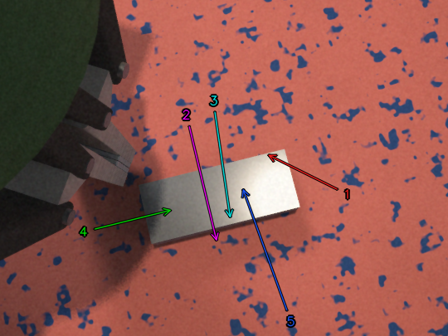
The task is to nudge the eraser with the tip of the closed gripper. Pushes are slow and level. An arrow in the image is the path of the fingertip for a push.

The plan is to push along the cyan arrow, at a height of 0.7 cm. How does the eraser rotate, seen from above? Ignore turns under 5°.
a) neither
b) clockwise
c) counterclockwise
b
